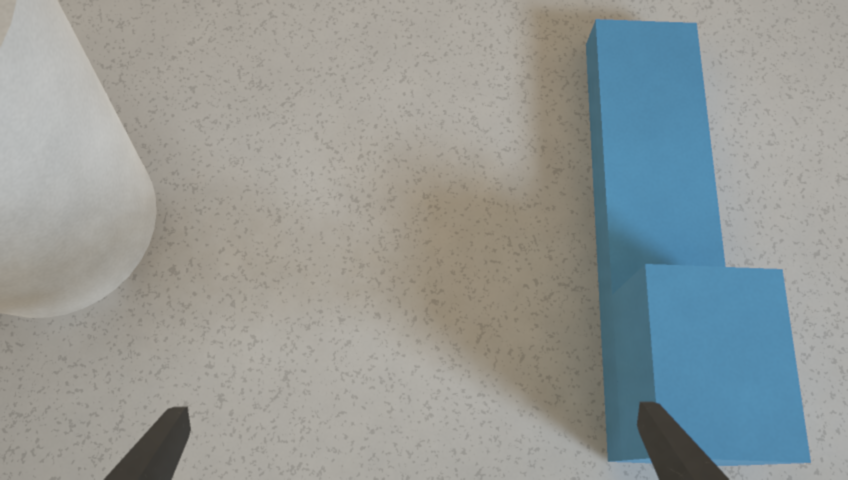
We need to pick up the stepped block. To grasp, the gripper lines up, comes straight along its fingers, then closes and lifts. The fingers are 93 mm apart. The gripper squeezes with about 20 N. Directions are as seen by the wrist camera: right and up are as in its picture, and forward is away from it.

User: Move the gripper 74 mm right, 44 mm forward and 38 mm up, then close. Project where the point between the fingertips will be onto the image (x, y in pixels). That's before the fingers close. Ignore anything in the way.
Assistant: (687, 234)

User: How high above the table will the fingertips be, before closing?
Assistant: 16 mm

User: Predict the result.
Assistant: It's held firmly, and lifts cleanly.

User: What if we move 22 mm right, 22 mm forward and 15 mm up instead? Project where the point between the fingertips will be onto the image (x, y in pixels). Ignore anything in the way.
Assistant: (506, 331)

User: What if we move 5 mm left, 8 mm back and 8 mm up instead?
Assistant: (389, 383)
